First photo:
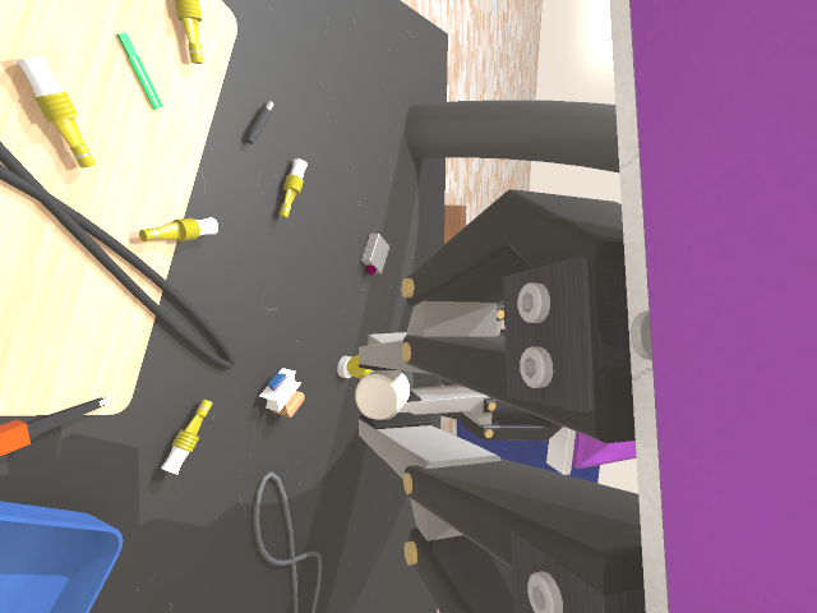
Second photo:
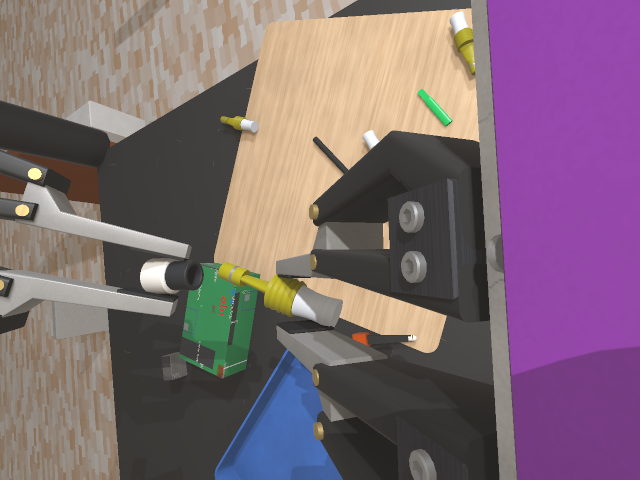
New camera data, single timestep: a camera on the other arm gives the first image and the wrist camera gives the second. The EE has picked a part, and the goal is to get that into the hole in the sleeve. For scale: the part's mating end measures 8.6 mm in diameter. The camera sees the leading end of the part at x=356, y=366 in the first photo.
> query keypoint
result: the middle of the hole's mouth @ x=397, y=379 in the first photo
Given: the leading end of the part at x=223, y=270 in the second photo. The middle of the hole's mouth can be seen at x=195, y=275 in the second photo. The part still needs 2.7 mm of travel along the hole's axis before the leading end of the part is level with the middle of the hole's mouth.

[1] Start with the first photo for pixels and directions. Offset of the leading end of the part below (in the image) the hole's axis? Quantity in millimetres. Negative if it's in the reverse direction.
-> -3.1
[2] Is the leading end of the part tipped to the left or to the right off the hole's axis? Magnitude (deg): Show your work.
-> Leading end at x=356, y=366
20 mm back along its center line: x=371, y=370
If it were straight, that would be at x=373, y=355
The difference has a component of 1.4 px to the left
At about 2.14 px/mm, that's 1.4 / 2.14 = 0.7 mm
Its back end leans asin(0.7 / 20) = 2° that way, so its leading end points to the right
So: right, 2°
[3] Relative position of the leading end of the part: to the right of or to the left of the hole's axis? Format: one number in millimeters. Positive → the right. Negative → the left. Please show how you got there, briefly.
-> Leading end at x=356, y=366, hole at x=397, y=379
Gap along the axis ≈ 2.7 mm
Pushed straight in, it lands at x=353, y=368
Its miss has a component of 43.6 px to the left
Scale that way ≈ 2.43 px/mm
Offset = 43.6 / 2.43 = 17.9 mm
So: -17.9
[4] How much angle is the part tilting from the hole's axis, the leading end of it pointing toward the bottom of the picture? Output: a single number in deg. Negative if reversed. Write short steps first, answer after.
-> Leading end at x=356, y=366
20 mm back along its center line: x=371, y=370
If it were straight, that would be at x=373, y=355
The difference has a component of 14.9 px toward the bottom of the picture
At about 2.21 px/mm, that's 14.9 / 2.21 = 6.7 mm
Its back end leans asin(6.7 / 20) = 20° that way, so its leading end points toward the top of the picture
So: -20
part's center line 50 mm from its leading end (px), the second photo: x=314, y=306
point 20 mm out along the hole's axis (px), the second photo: x=233, y=274
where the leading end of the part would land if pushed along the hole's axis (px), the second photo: x=219, y=270
